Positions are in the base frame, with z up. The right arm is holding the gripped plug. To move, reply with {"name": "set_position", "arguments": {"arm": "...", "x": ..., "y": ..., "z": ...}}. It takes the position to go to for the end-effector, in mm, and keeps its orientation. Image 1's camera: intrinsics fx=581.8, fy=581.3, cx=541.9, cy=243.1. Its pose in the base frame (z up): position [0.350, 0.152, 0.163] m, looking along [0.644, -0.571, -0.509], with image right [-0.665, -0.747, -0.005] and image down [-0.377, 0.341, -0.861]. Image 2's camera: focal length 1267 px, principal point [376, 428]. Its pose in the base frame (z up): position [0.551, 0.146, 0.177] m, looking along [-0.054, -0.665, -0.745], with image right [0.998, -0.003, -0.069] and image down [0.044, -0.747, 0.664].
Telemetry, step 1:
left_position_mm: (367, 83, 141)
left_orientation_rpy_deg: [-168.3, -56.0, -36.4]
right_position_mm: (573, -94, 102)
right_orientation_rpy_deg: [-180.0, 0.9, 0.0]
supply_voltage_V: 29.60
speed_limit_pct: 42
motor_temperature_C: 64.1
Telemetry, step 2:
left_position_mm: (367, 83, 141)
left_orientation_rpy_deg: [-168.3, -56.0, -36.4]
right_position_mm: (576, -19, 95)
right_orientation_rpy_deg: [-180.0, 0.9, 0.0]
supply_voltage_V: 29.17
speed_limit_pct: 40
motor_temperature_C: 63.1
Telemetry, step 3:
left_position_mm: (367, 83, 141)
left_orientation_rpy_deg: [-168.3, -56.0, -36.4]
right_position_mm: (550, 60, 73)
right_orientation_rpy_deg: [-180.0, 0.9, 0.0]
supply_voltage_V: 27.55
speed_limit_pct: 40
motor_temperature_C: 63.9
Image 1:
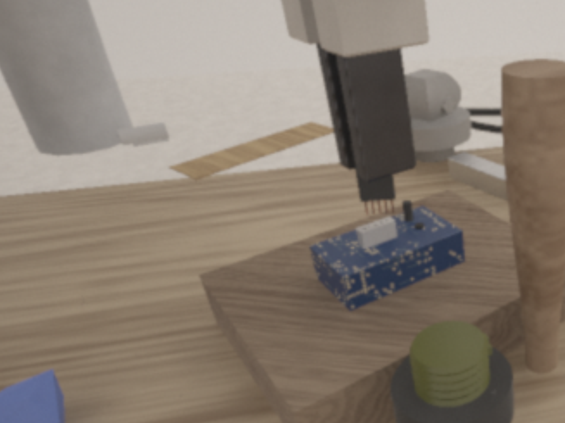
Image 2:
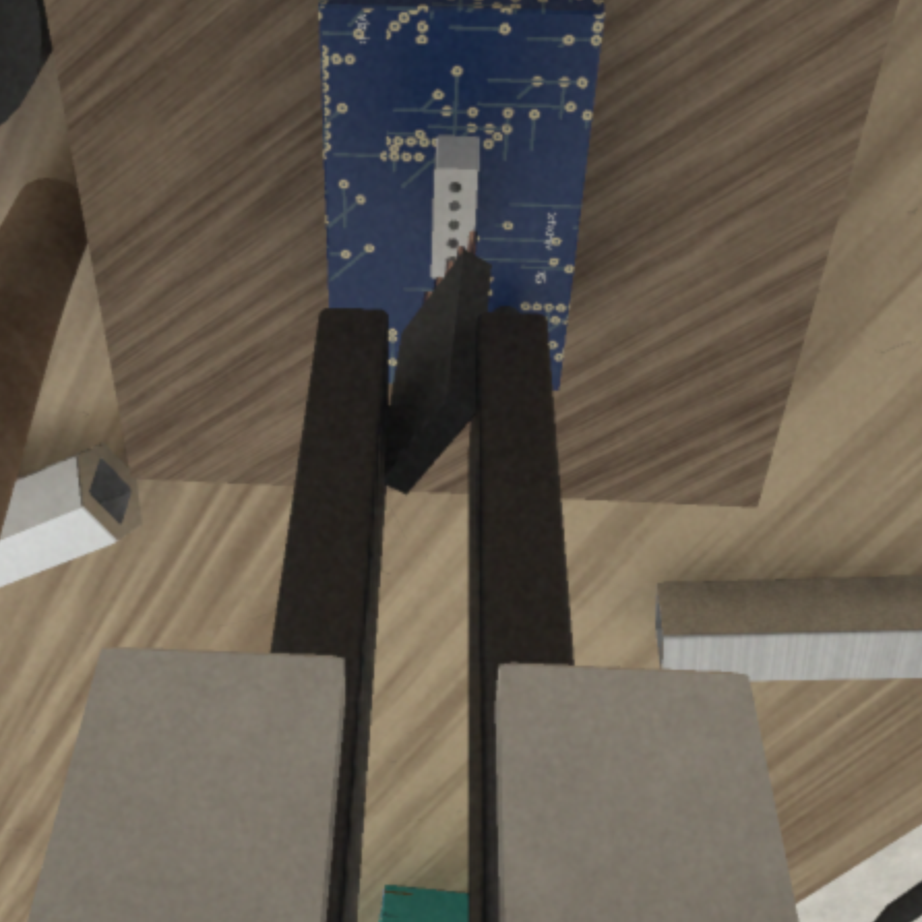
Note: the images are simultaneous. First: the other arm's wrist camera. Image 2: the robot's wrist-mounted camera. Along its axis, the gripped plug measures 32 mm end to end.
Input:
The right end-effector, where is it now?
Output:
(550, 60, 73)
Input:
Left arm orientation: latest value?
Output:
[-168.3, -56.0, -36.4]
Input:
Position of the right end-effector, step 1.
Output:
(573, -94, 102)
